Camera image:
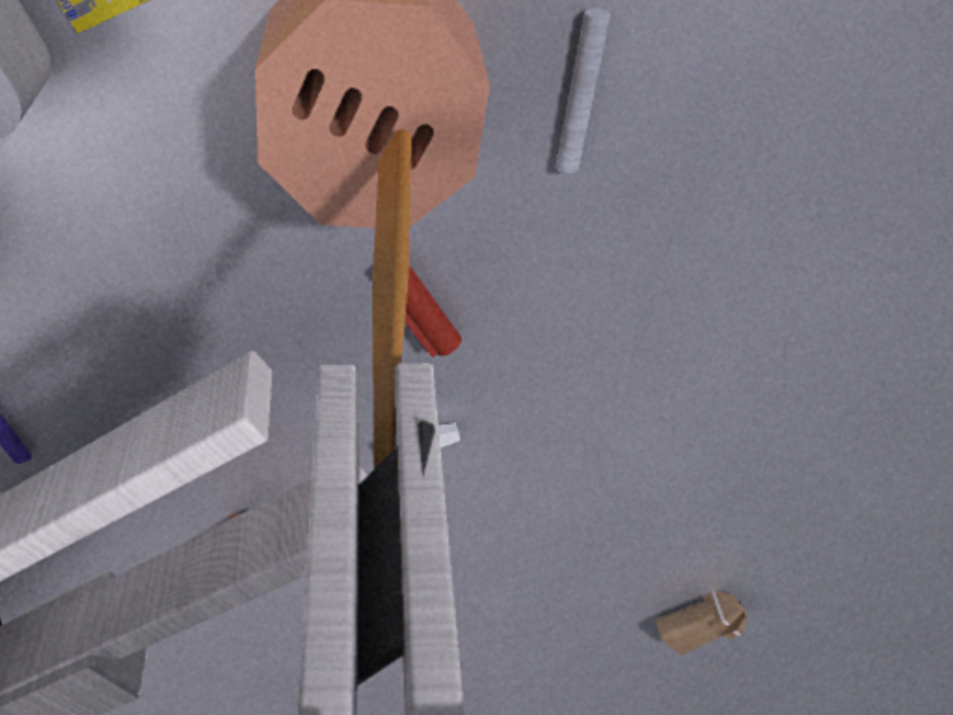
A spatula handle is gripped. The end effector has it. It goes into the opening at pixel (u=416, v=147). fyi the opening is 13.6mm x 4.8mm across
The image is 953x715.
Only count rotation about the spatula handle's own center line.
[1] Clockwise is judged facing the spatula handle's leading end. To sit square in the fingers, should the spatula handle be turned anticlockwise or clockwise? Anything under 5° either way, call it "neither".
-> Clockwise
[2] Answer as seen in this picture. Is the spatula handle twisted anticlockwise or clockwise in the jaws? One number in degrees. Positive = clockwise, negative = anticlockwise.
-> 31
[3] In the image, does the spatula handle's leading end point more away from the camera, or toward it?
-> Away
